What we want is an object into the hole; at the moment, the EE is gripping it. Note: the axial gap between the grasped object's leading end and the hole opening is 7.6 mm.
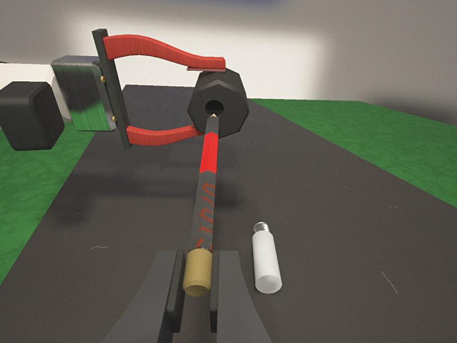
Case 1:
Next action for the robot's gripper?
It's lined up and straight, so push it straight in.
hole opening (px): (214, 109)
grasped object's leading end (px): (213, 114)
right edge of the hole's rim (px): (223, 110)
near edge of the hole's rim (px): (215, 100)
